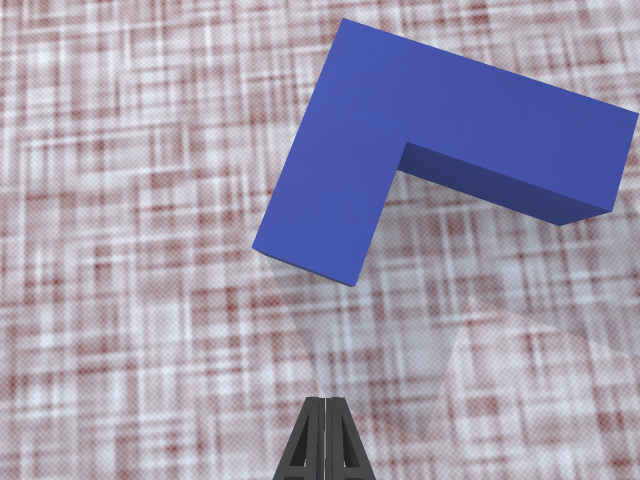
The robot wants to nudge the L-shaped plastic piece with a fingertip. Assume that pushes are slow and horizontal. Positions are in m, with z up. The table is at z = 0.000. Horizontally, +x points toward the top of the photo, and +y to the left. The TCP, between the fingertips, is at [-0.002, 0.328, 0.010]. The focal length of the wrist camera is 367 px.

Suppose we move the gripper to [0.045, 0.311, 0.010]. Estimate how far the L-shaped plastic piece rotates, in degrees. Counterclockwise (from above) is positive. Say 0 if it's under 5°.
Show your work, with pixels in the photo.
The push goes from [325, 411] to [388, 227].
In the photo, it goes mostly up.
The center of mass is at [416, 152].
The push's line passes through the center of mass.
Pushing up, through the center of mass, slides it with almost no turn.
Answer: 0
